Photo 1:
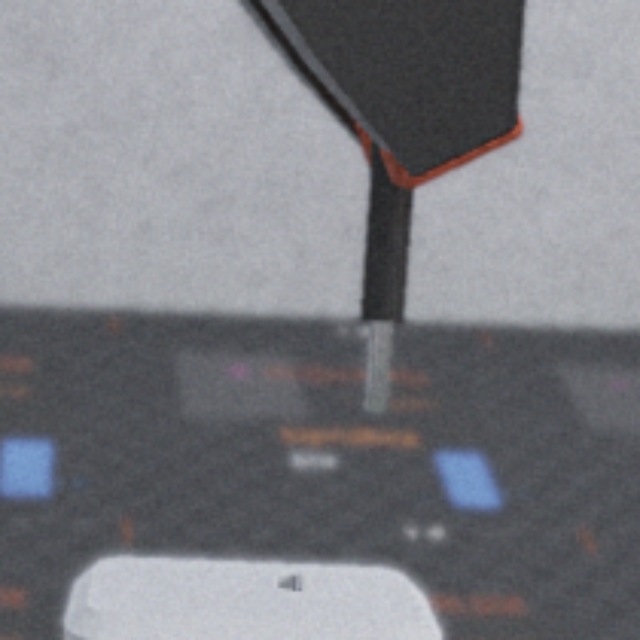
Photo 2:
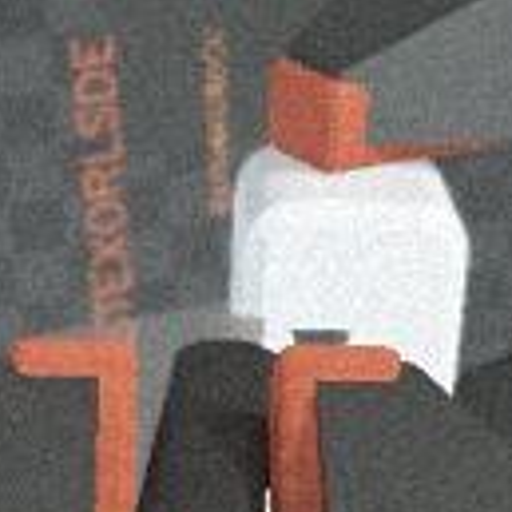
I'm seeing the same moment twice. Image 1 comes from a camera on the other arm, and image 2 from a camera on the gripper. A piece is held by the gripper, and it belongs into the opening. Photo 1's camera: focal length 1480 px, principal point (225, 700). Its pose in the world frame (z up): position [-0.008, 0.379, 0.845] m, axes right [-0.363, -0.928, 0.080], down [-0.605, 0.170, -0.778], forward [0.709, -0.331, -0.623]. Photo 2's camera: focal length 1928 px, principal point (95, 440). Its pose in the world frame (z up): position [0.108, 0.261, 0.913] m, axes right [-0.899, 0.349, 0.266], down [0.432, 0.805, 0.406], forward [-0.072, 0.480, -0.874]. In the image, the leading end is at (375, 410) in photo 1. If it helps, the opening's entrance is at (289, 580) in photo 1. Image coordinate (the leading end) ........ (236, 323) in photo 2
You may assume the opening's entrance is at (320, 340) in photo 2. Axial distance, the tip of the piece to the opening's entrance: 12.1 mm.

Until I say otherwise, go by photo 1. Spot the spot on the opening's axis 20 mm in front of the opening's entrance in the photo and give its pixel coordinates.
(306, 318)

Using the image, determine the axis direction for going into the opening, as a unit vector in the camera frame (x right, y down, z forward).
[-0.05, 0.93, 0.38]

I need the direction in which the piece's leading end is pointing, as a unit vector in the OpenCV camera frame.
[-0.05, 0.96, 0.26]

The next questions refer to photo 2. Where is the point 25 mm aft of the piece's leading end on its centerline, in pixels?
(206, 482)

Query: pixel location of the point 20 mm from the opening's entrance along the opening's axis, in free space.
(343, 455)

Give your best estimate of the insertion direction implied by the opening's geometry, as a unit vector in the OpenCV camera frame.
[0.02, -0.45, 0.89]

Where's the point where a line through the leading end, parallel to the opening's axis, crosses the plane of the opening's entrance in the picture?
(229, 262)

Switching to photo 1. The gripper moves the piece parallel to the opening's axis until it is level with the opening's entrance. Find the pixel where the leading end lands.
(362, 556)

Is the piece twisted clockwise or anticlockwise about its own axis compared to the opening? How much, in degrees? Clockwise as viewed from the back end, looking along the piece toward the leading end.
0 degrees

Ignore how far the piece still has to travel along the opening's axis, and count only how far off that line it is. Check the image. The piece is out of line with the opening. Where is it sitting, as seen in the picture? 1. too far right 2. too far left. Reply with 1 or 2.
1

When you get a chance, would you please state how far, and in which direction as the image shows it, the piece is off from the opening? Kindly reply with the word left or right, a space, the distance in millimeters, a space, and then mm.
right 5.7 mm

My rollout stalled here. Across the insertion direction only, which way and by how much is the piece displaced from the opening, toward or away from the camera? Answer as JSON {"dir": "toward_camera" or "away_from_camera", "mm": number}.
{"dir": "away_from_camera", "mm": 8.1}

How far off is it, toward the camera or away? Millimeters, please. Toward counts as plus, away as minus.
-8.1 mm

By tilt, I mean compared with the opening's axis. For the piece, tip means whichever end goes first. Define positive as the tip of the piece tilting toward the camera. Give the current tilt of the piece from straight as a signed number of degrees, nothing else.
7

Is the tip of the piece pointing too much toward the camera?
Yes

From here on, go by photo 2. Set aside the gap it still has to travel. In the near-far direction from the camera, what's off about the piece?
It's too near the camera.
